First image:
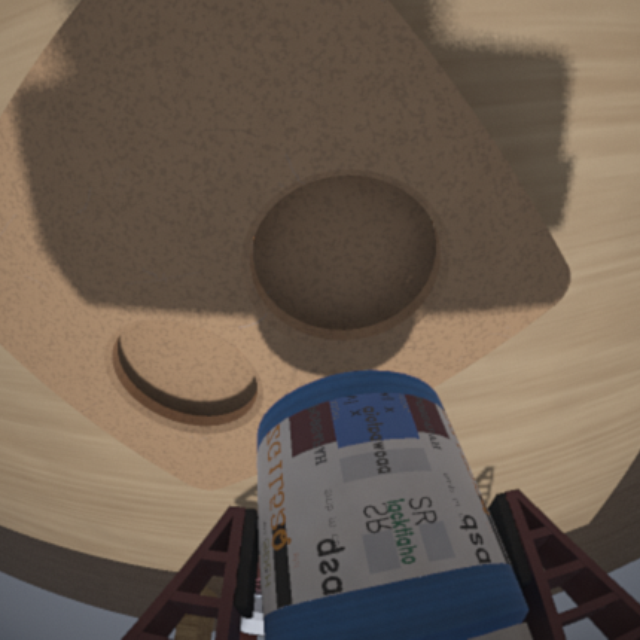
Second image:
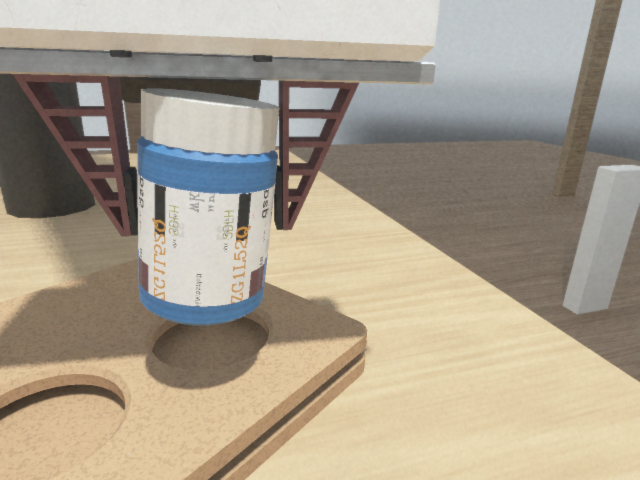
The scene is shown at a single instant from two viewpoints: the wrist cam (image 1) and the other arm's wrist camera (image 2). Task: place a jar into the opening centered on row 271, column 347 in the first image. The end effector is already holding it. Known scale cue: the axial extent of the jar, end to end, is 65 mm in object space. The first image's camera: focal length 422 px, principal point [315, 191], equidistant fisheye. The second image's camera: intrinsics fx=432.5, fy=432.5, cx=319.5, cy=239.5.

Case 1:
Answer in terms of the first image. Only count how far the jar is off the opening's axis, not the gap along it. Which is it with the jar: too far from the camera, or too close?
Too far from the camera, 23.2 mm.
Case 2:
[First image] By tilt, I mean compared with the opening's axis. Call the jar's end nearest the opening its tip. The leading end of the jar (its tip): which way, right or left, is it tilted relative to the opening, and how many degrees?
Left, 6°
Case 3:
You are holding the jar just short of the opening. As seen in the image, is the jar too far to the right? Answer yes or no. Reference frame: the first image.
No
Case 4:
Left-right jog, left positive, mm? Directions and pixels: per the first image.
-2.4 mm
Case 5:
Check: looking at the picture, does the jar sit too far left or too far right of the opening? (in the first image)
Too far left
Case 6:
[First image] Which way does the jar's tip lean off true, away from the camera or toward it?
Toward
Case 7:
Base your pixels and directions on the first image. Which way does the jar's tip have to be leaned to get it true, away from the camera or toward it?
Away
